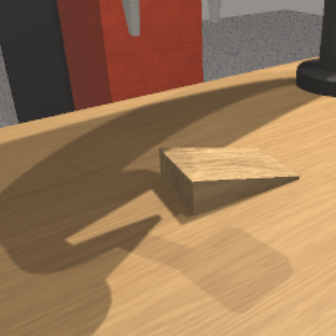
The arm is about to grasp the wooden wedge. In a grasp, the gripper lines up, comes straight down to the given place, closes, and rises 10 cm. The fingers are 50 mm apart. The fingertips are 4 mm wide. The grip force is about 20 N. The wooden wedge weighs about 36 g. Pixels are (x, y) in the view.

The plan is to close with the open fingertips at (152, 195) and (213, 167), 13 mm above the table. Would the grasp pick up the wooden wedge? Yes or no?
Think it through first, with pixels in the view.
Way in: a finger hits the wooden wedge at (212, 161).
Answer: No
